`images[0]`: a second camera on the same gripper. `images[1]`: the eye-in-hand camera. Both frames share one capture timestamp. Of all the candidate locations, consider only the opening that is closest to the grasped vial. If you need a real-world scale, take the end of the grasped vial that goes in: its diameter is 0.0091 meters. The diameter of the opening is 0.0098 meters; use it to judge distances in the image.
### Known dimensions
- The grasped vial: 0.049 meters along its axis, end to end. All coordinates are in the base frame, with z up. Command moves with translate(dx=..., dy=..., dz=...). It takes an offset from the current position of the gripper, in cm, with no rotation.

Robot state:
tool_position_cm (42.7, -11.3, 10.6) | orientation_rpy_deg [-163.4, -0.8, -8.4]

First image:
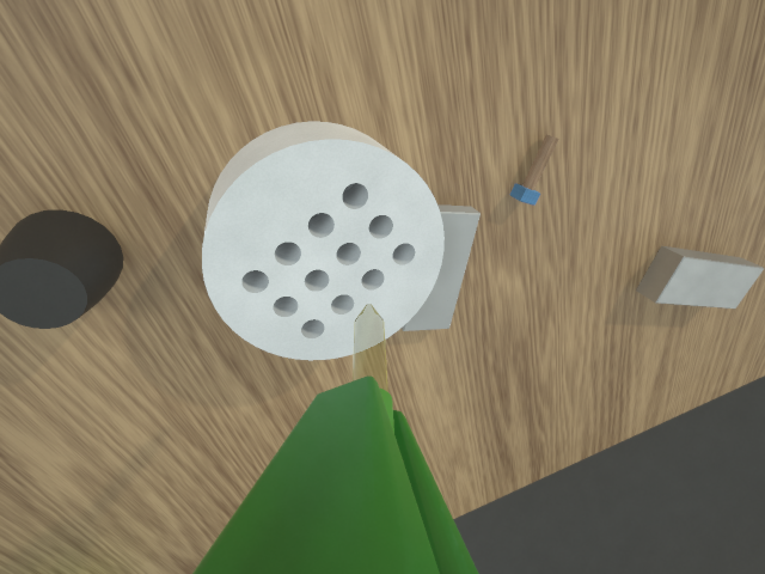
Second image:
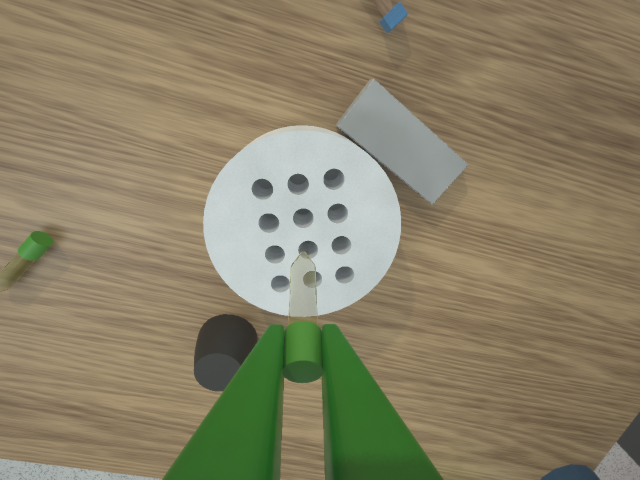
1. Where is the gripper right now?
(42.7, -11.3, 10.6)
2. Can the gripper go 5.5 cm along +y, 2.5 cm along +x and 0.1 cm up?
translate(dx=2.5, dy=5.5, dz=0.1)
